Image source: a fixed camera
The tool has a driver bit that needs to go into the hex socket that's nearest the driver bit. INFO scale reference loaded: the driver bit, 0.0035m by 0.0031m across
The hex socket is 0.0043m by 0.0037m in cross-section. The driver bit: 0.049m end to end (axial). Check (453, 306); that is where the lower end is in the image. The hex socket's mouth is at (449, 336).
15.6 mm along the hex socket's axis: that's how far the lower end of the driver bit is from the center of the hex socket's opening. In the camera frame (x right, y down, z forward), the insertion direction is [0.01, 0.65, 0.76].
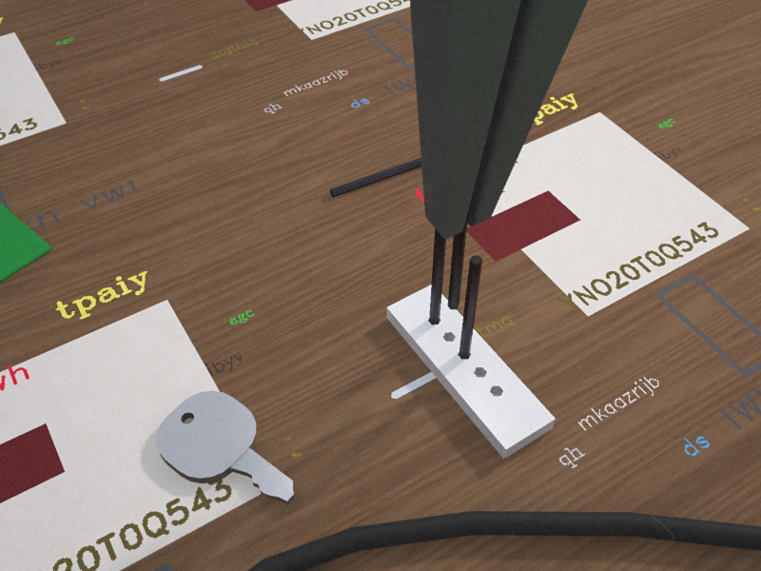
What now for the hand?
It's lined up and straight, so slide it straight in.
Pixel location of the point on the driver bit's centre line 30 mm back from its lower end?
(459, 238)
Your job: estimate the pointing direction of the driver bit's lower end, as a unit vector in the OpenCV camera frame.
[0.01, 0.65, 0.76]
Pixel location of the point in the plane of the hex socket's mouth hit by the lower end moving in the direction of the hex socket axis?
(450, 336)
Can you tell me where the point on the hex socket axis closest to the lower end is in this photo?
(452, 306)
